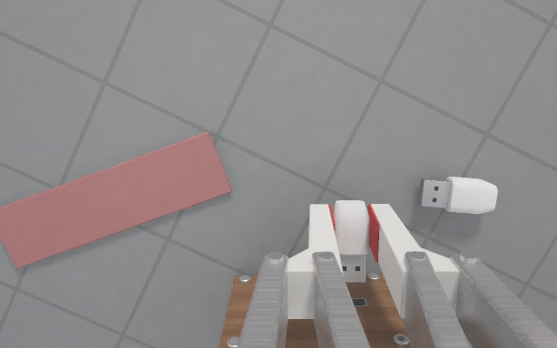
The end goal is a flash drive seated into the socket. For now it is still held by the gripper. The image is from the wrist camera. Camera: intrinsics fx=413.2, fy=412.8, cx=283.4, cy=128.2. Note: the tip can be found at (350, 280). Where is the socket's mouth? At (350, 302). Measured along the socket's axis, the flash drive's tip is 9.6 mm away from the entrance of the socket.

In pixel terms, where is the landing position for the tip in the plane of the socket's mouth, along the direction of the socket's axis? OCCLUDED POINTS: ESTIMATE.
(349, 302)
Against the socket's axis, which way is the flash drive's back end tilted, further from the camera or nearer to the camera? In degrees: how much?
Further, 7.6 deg
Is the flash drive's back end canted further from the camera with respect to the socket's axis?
Yes
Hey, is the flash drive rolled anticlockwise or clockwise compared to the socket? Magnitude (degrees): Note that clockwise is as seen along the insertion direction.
Clockwise, 1.4 deg
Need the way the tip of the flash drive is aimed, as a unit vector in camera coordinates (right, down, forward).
[0.00, 1.00, 0.02]
